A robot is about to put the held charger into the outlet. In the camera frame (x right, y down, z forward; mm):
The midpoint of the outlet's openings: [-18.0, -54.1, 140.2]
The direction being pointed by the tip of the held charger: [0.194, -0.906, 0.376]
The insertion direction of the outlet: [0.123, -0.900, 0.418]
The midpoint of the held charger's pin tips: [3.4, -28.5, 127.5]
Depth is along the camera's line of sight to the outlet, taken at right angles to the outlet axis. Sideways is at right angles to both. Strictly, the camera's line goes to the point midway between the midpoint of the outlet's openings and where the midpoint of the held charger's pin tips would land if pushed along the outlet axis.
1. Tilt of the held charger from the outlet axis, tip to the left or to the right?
right

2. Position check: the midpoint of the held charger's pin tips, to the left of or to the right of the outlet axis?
right

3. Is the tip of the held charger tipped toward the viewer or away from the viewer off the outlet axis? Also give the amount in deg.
toward, 3°

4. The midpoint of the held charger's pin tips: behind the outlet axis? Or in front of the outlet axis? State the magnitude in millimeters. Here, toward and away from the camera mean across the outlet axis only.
in front, 5 mm
